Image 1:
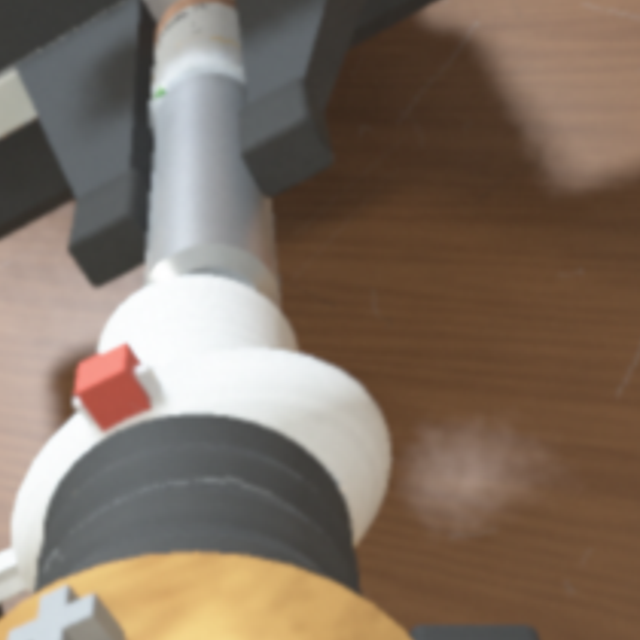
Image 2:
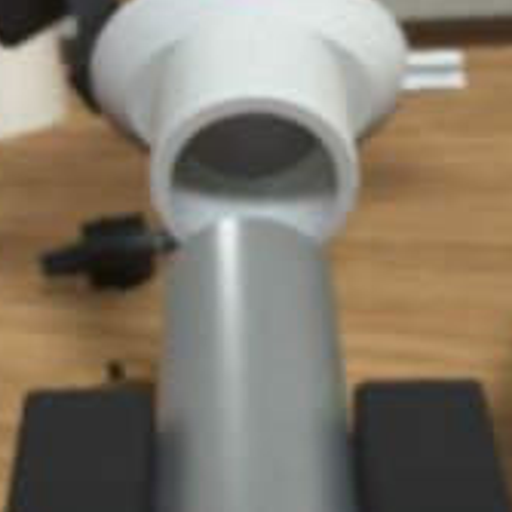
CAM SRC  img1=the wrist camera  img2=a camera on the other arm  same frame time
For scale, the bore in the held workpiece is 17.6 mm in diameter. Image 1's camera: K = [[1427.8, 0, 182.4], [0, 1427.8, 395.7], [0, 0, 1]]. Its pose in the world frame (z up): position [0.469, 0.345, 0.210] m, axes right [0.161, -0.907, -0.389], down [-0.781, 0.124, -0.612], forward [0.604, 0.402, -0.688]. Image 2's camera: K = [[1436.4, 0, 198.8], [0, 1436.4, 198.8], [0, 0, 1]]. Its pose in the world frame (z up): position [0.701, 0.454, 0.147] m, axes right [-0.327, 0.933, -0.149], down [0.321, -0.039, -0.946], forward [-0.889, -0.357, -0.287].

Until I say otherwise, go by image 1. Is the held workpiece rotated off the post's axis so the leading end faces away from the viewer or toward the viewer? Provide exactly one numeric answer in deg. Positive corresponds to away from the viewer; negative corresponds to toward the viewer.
0
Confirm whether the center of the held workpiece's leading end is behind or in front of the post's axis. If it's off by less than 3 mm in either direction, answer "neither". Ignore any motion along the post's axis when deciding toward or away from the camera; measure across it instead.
neither
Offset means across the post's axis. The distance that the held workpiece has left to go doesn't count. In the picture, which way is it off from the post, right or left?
left
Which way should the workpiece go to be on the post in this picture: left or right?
right
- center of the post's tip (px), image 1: (211,314)
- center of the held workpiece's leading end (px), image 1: (198,364)
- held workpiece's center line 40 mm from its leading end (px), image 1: (197,600)
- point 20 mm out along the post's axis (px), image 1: (213,403)
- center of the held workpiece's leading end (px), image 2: (253,185)
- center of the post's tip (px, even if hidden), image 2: (248,275)
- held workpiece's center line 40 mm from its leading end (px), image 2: (247,16)
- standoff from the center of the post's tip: 13 mm
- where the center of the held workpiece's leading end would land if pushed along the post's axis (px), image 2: (256,260)
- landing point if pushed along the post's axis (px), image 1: (198,306)
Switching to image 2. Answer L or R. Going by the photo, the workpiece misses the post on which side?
R
